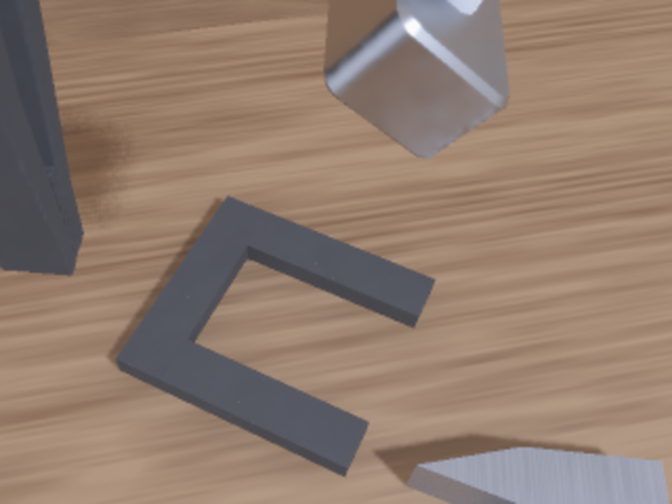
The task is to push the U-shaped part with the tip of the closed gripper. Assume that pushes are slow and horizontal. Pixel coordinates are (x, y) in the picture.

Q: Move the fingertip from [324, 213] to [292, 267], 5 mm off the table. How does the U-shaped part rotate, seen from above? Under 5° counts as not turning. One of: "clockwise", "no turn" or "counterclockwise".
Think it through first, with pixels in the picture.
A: In the picture, it goes mostly down.
The center of mass is at [263, 316].
The push's line passes through the center of mass.
Pushing down, through the center of mass, slides it with almost no turn.
Answer: no turn
